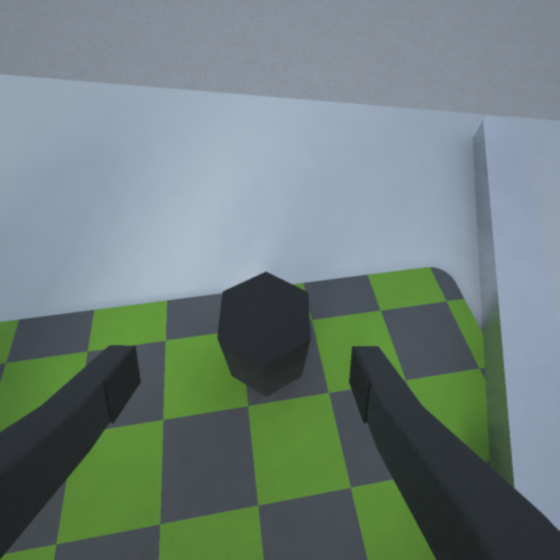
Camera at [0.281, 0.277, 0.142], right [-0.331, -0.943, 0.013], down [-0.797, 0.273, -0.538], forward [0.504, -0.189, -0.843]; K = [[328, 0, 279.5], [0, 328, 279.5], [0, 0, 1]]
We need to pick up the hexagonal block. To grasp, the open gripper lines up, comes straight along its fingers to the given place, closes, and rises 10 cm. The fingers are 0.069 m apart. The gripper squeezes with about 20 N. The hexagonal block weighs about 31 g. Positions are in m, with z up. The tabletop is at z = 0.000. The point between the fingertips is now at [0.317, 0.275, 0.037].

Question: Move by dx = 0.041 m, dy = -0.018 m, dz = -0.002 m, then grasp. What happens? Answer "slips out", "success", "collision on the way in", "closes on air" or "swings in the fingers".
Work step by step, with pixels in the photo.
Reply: Open fingertips: [174, 257] and [344, 258]
Their height above the table: 0.035 m
Way in: clear.
The fingers overlap it by 0.019 m from their tips.
They meet a corner or a slope.
That's too steep for friction to hold.
Answer: slips out

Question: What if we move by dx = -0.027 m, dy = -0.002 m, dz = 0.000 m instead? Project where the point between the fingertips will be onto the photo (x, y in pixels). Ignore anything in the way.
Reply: [278, 450]
